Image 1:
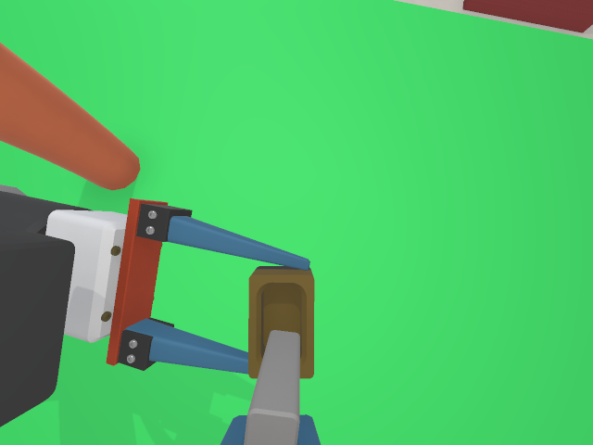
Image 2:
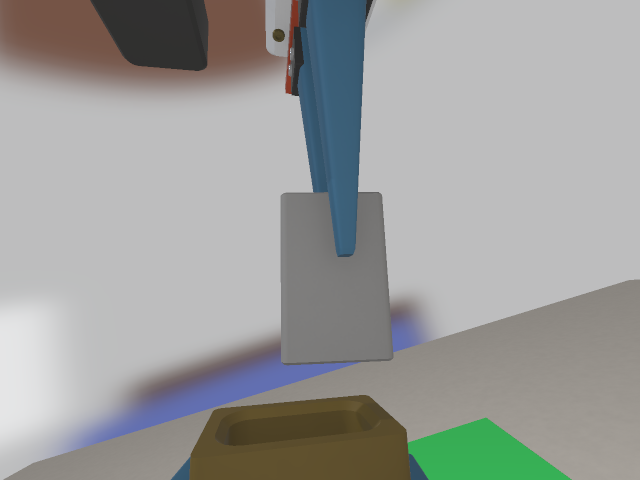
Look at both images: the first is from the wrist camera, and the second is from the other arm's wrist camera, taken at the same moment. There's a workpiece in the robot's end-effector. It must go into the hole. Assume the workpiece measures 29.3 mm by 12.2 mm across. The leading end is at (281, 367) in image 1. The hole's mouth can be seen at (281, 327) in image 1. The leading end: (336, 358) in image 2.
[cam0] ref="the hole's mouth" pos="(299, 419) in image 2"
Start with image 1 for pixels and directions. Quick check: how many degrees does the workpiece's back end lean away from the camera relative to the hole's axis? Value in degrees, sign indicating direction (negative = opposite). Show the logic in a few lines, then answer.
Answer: If it were straight, the workpiece would be seen about 29° from end-on
It's seen about 29° from end-on
Its back end leans 29 - 29 = 0°
Answer: 0

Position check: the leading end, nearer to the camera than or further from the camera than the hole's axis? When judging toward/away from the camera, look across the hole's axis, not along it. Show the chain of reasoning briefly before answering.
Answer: Image 1: leading end at (281, 367), hole at (281, 327)
Image 2: leading end at (336, 358), hole at (299, 419)
Let g be the gap along the axis, d the offset away from image 1's camera, and s the offset to the right in image 1
s ≈ 1.6 mm
In image 1 it looks 14.7 mm out along the axis: 0.37 g + 0.93 d - 0.02 s = 14.7
In image 2 it looks 13.5 mm out along the axis: 0.95 g + 0.33 s = 13.5
Solving: g = 13.7 mm, d = 10.4 mm
Answer: further

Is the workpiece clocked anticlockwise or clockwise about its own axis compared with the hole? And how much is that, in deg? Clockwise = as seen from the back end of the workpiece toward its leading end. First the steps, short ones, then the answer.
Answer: Across its leading end, its midline runs from (267, 365) to (294, 368)
Matched to the hole, that would run from (267, 367) to (294, 367)
So it's rolled about 7° clockwise
Answer: clockwise, 7 degrees

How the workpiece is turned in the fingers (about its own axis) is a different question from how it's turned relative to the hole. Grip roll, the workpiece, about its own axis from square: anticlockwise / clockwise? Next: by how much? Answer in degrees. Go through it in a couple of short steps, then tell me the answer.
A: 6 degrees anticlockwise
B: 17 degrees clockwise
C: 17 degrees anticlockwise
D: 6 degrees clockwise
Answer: Across its leading end, its midline runs from (267, 365) to (294, 368)
Square in the fingers, that would run from (267, 367) to (294, 367)
So it's rolled about 6° clockwise
Answer: D
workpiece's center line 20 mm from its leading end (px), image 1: (276, 400)
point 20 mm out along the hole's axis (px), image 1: (278, 348)
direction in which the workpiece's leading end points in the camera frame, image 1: [0.02, -0.01, 1.00]
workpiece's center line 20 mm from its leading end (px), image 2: (333, 284)
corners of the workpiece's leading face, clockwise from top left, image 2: (285, 356), (381, 352), (392, 360), (283, 365)
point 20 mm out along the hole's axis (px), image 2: (297, 337)
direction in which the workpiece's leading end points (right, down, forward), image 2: [0.03, 0.98, -0.18]
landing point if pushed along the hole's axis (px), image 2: (338, 414)
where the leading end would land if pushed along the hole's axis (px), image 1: (282, 350)

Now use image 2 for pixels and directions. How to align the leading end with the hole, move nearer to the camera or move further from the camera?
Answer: nearer
